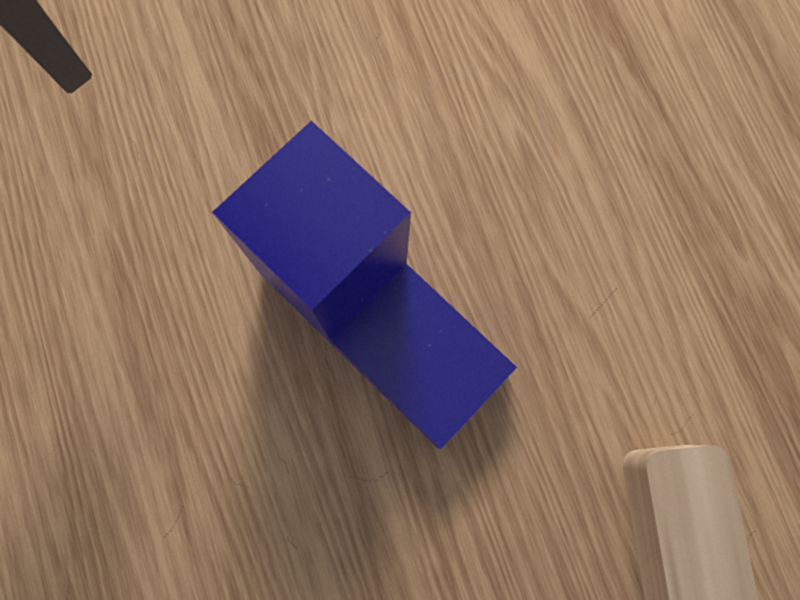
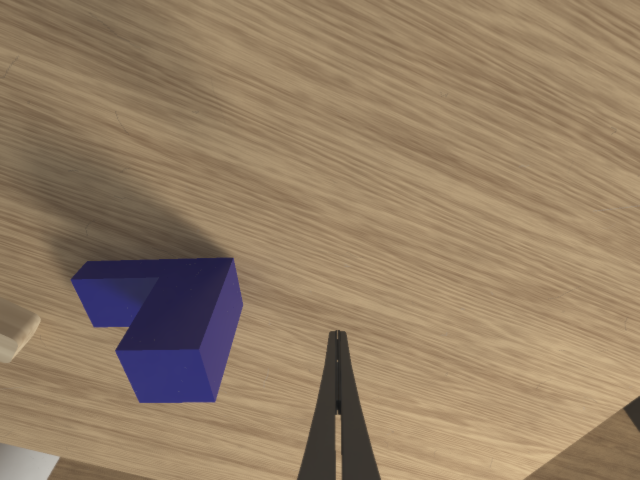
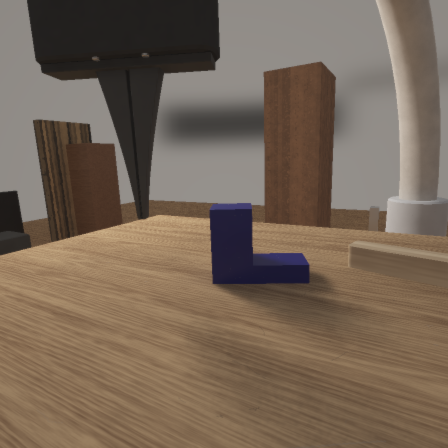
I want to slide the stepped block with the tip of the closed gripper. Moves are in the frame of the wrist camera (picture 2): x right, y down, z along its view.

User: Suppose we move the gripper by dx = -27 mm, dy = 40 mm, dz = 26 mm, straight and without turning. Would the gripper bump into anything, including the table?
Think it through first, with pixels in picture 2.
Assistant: Path of the gripper's tip: [337, 336] to [274, 412]
Height above the table: 55 mm to 55 mm
Nothing is in the way.
Answer: No.
